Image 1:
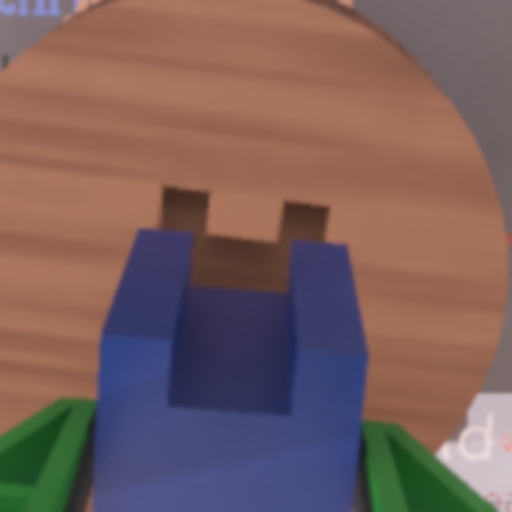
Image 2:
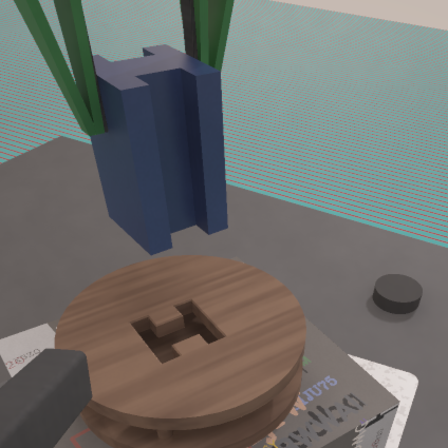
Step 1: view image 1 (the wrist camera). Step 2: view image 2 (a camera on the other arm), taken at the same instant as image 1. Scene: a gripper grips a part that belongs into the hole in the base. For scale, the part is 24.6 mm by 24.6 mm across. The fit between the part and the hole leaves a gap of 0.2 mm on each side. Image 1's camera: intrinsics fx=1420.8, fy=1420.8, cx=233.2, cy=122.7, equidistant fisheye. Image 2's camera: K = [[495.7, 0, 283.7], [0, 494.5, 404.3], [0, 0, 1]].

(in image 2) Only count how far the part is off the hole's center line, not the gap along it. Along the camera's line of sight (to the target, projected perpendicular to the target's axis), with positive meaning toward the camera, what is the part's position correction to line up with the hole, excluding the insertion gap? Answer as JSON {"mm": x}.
{"mm": -5.7}
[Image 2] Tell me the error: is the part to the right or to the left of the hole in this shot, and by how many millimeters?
To the right, 2.2 millimeters
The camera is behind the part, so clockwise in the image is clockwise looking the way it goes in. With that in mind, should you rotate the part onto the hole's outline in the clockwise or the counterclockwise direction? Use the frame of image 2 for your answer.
Rotate it in the clockwise direction.
